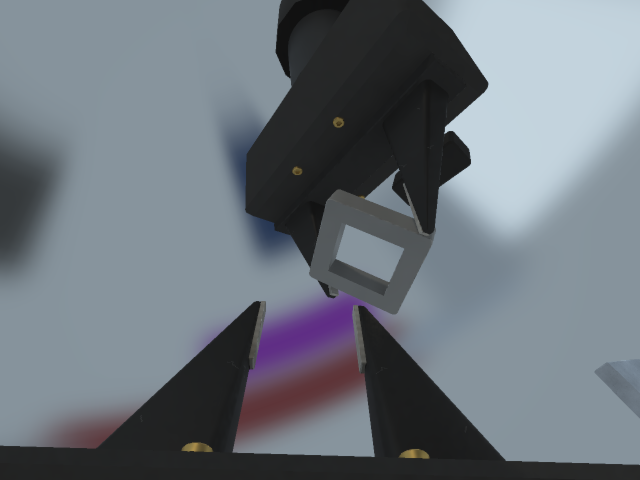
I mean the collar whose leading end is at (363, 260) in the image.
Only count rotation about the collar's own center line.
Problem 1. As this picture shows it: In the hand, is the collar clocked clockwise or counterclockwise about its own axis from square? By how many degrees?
27 degrees counterclockwise

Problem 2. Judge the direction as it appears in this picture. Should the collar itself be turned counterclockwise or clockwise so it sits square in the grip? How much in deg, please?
27 degrees clockwise
